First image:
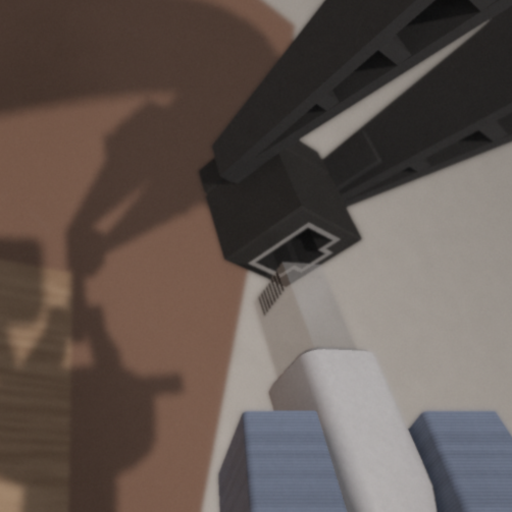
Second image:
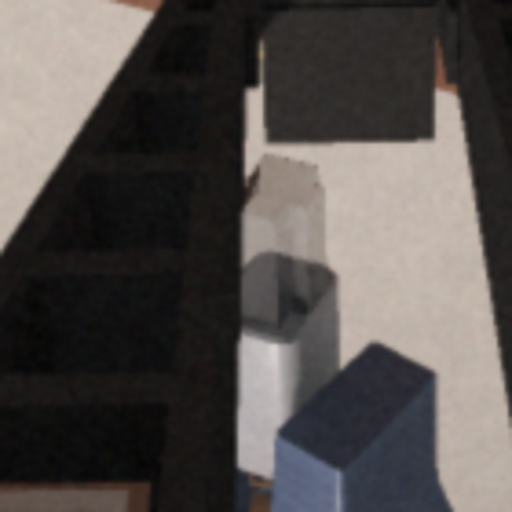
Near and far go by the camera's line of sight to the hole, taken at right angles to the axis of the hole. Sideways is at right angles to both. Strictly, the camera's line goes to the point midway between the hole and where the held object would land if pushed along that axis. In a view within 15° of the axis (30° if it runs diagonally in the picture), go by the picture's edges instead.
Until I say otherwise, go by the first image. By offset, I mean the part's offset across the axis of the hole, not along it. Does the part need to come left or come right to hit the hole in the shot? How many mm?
Right, 3 mm

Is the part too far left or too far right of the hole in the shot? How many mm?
Left, 3 mm

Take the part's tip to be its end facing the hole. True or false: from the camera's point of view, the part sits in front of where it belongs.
True

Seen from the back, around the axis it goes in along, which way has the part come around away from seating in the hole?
Counterclockwise

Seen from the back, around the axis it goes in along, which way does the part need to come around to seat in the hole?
Clockwise
